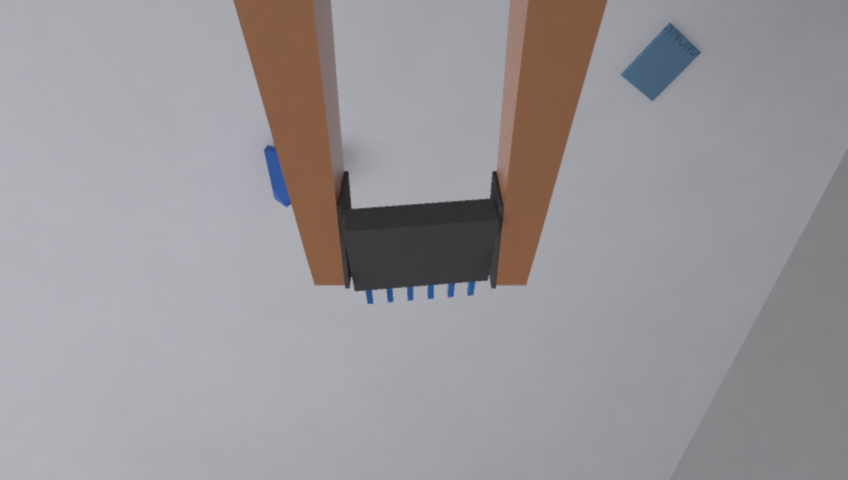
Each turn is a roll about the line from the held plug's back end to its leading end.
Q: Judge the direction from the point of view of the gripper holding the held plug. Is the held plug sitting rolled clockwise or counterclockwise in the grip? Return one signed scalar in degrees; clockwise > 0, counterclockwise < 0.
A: -5
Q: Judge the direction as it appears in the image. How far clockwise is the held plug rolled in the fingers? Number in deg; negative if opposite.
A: -5
